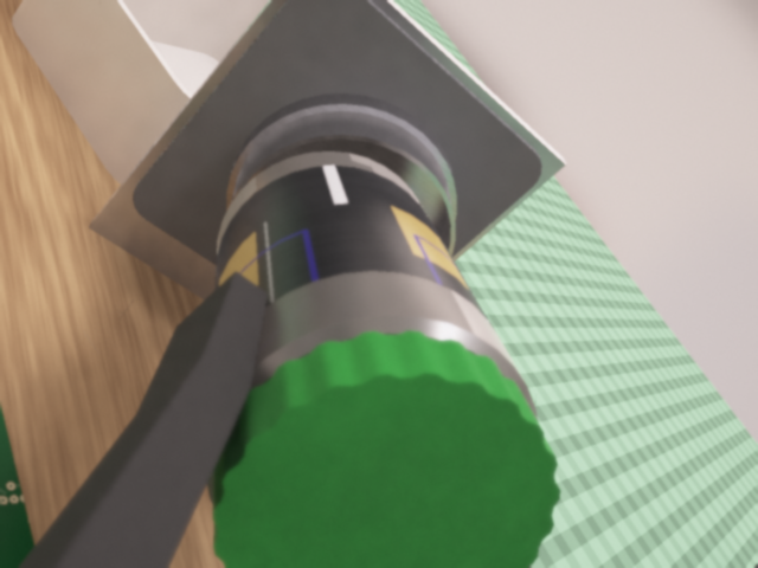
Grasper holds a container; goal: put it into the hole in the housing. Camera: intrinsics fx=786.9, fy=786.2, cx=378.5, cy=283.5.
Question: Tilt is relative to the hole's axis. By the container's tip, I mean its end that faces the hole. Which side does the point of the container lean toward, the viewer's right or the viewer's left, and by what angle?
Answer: The viewer's left, 7°

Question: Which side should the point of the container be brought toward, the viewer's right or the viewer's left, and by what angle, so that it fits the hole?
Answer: The viewer's right, 7°

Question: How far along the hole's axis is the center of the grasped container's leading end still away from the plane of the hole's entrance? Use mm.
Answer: 14.9 mm

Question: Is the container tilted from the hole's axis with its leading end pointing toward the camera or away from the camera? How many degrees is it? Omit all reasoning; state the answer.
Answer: away, 10°

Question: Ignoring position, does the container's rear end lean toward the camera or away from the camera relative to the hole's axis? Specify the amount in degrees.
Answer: toward, 10°

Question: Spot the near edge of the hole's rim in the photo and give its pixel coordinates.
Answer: (345, 139)

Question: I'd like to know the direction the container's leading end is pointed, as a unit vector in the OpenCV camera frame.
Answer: [-0.16, -0.44, 0.88]

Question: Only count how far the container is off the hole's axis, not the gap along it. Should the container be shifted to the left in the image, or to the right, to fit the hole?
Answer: It should be shifted to the right.

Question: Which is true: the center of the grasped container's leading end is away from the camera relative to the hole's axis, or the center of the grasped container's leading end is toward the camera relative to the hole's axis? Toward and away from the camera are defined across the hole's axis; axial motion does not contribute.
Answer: toward

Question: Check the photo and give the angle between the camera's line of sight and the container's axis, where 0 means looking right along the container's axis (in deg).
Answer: 25°

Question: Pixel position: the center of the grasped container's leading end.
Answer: (325, 252)

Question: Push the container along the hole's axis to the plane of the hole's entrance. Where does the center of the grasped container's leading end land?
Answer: (326, 222)

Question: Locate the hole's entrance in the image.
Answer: (341, 239)

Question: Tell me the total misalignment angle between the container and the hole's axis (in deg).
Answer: 12°
